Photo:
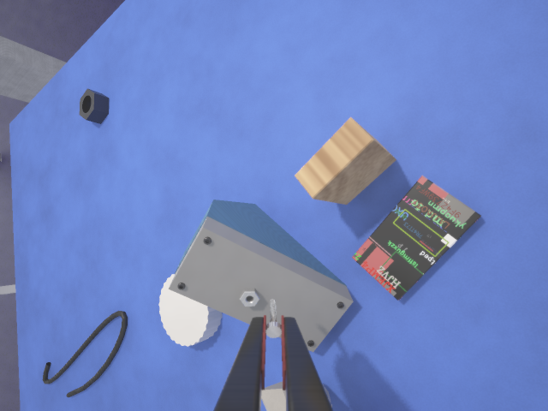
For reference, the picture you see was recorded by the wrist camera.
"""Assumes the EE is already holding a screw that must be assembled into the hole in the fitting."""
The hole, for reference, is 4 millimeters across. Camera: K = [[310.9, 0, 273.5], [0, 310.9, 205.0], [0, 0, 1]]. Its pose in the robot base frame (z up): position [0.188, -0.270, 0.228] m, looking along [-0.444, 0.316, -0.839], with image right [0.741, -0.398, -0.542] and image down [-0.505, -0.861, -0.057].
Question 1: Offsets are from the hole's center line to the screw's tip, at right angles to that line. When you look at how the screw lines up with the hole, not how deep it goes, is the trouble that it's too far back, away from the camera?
No
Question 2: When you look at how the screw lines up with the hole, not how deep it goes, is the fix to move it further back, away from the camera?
Yes
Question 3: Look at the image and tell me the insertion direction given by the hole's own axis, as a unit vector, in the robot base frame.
[-0.28, 0.61, -0.74]
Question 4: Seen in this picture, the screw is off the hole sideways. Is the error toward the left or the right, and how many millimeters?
Toward the right, 12.0 mm
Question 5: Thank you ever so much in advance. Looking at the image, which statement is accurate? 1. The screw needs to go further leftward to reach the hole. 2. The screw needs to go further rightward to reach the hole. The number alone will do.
1
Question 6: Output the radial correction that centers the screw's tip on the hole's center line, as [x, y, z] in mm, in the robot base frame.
[-15.6, -3.2, 3.2]
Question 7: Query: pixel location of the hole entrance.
[249, 299]
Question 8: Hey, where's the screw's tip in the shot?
[272, 301]
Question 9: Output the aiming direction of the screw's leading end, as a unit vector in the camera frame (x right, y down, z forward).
[-0.03, -0.40, 0.92]
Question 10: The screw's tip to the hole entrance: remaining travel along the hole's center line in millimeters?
16.5 mm
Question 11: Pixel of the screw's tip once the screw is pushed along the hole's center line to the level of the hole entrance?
[271, 282]
